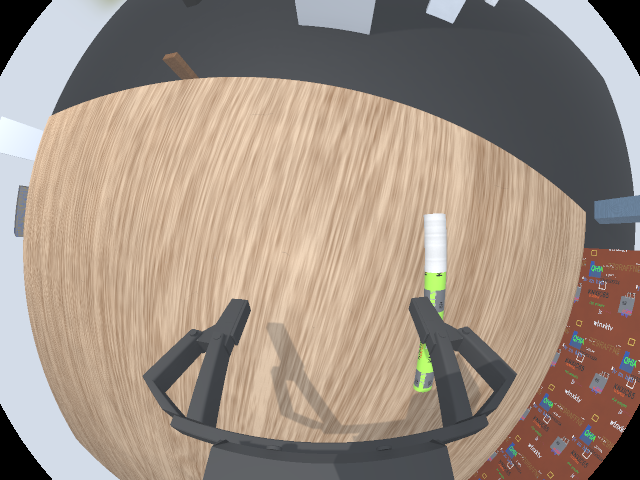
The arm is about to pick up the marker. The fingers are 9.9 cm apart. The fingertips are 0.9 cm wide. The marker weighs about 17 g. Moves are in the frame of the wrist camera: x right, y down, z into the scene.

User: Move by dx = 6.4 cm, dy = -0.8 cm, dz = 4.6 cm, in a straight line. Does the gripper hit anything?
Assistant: Yes
